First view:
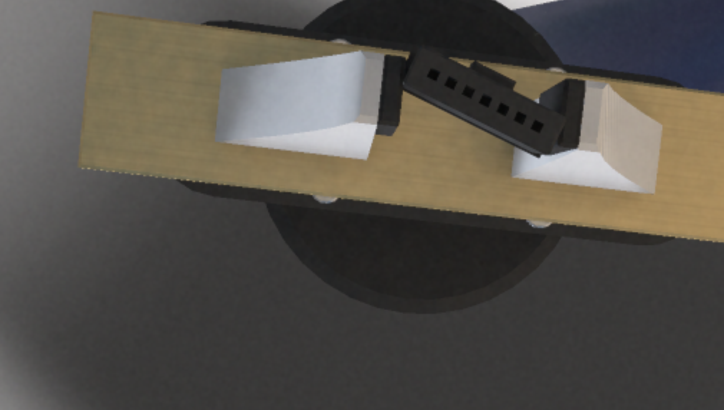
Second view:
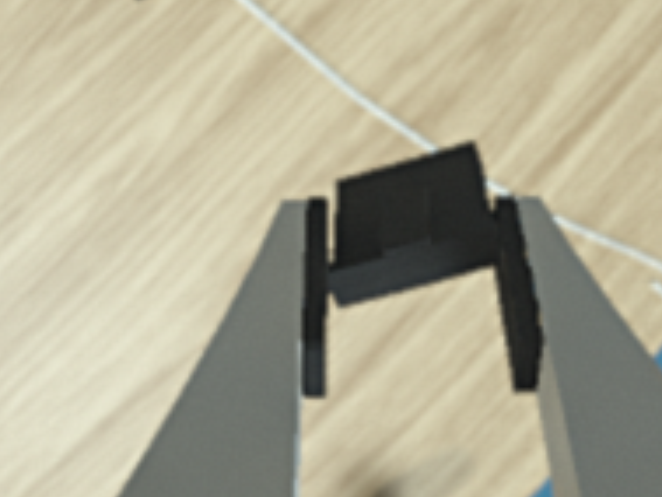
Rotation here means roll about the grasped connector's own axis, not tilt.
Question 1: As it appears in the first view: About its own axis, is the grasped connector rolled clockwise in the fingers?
Yes

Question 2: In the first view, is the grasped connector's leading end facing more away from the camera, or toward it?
Toward

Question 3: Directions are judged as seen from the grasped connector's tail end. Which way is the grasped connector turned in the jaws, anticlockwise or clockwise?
Anticlockwise

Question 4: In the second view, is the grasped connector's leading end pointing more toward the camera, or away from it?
Away
